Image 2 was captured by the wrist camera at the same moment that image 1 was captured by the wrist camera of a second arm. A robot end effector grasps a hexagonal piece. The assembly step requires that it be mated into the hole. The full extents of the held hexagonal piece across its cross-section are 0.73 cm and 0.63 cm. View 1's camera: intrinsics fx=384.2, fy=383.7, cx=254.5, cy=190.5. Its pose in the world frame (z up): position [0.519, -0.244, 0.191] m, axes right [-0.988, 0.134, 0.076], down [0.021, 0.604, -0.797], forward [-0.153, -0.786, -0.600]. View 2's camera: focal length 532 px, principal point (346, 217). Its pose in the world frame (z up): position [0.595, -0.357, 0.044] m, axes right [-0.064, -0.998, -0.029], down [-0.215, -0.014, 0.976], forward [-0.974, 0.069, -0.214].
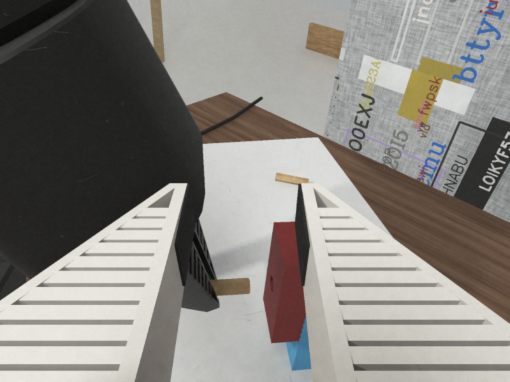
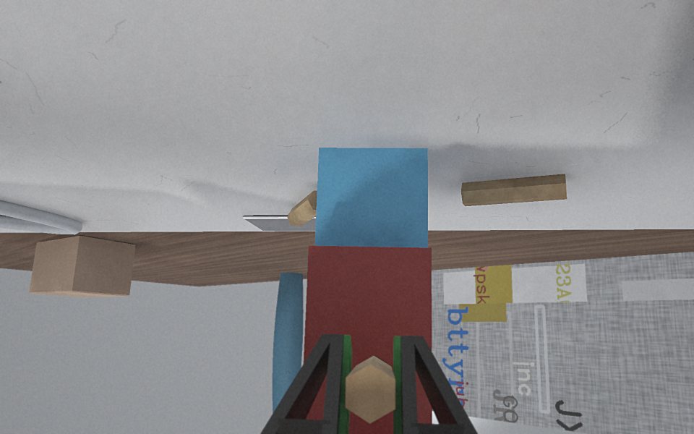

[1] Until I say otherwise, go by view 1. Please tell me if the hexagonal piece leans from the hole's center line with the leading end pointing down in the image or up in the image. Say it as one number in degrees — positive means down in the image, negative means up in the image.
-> 0
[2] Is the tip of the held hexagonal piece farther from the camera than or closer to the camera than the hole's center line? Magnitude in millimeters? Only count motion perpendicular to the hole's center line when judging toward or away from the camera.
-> Farther, 1 mm
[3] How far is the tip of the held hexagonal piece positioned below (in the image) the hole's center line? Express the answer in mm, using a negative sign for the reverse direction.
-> 0
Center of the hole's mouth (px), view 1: (271, 283)
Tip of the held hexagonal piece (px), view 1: (249, 285)
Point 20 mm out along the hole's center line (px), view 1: (228, 286)
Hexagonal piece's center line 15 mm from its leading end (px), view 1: (216, 287)
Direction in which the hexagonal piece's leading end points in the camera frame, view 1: [0.99, -0.02, 0.15]
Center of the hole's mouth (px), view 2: (374, 375)
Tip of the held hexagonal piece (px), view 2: (373, 376)
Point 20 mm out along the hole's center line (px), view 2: (372, 385)
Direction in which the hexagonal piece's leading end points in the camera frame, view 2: [0.06, 0.22, 0.97]
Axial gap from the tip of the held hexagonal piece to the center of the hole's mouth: 10 mm
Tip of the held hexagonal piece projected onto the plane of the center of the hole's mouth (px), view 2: (374, 372)
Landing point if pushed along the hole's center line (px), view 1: (271, 284)
